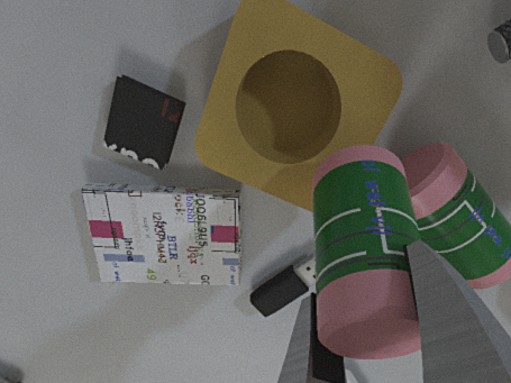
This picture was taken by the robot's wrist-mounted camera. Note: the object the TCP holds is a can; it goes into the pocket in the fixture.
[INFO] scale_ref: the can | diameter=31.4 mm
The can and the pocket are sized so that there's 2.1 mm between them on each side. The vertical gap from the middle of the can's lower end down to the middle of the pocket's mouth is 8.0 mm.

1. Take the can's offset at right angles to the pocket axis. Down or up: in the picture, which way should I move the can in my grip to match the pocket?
up

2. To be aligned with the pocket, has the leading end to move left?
Yes

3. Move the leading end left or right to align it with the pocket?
Left

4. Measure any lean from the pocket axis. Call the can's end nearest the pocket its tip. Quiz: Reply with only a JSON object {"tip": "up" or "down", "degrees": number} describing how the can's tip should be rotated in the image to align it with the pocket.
{"tip": "down", "degrees": 26.7}

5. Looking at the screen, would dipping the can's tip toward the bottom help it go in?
Yes
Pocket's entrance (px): (288, 110)
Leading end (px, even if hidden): (357, 178)
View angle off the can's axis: 43.9°
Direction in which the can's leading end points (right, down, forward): [0.00, -0.83, 0.56]
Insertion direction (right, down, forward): [-0.04, -0.49, 0.87]
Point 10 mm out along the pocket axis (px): (289, 115)
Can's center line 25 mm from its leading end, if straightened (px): (373, 203)
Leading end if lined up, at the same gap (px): (289, 114)
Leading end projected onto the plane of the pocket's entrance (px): (352, 172)
